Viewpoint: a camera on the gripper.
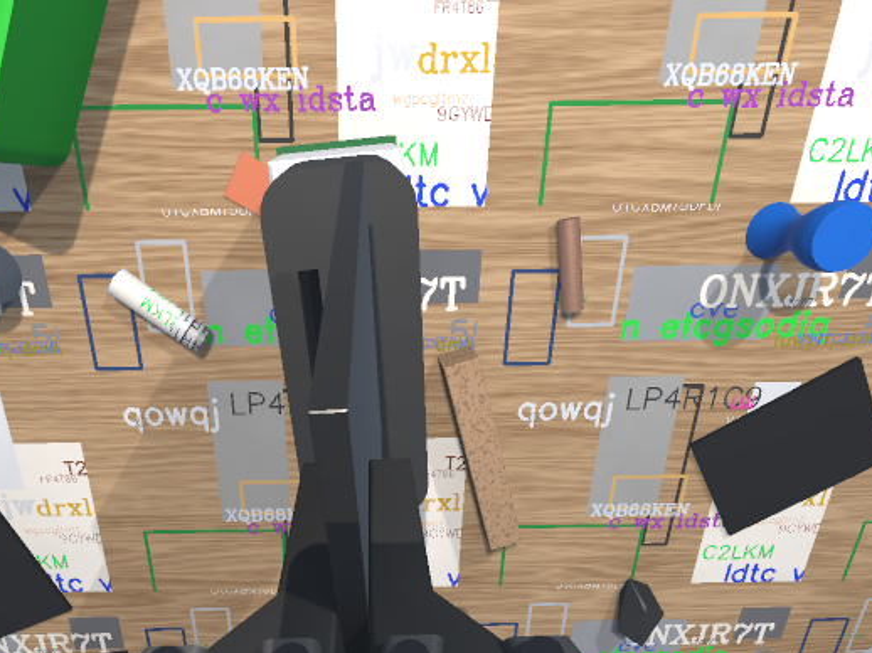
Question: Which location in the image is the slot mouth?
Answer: (324, 400)
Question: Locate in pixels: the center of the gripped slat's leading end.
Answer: (366, 318)
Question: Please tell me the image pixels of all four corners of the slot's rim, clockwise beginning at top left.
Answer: (297, 270), (318, 268), (346, 505), (328, 507)
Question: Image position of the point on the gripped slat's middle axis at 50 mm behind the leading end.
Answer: (362, 440)
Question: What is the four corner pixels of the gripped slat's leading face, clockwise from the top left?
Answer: (345, 161), (364, 160), (381, 434), (367, 435)
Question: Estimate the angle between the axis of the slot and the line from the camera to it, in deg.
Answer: 22 degrees
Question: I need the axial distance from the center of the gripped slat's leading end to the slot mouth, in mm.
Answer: 14 mm
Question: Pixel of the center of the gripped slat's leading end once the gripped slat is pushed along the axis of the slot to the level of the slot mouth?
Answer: (364, 303)
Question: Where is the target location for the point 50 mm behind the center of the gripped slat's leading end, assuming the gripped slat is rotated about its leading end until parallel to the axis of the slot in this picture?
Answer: (375, 395)
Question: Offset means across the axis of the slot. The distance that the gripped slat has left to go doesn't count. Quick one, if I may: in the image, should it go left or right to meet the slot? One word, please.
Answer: left
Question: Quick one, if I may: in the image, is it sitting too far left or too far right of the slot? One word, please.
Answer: right
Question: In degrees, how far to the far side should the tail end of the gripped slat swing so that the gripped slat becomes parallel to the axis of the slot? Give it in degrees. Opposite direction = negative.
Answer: -10
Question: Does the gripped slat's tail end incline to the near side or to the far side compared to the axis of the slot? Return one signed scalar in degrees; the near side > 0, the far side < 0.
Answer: -10
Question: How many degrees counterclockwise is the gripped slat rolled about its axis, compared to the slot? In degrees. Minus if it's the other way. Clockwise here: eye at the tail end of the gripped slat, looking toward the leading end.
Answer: -1
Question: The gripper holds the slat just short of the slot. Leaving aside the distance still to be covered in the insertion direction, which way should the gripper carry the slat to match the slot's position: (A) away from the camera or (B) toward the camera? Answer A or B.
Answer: A
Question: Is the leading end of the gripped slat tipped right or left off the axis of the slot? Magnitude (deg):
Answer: right, 3 degrees
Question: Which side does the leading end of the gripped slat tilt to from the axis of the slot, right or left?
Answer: right
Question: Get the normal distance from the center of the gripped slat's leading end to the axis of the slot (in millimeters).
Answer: 29 mm
